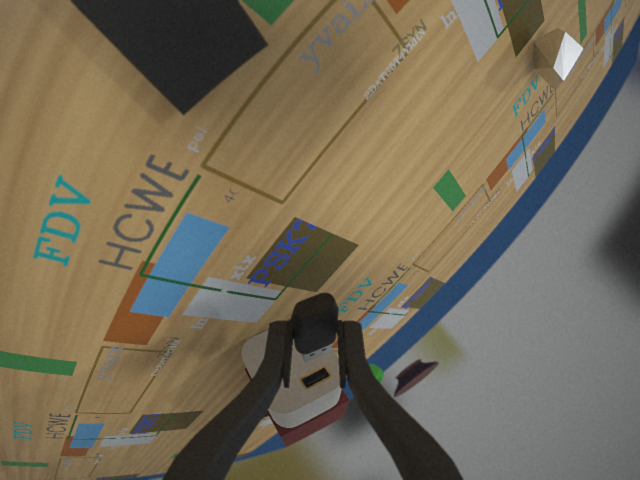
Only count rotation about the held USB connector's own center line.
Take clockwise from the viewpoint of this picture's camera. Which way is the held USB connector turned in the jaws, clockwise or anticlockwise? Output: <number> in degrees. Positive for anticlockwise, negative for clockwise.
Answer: 25

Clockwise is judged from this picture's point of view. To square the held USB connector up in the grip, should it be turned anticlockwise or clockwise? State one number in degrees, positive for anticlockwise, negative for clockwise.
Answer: -25

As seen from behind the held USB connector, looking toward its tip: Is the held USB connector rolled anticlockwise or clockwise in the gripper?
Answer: Anticlockwise
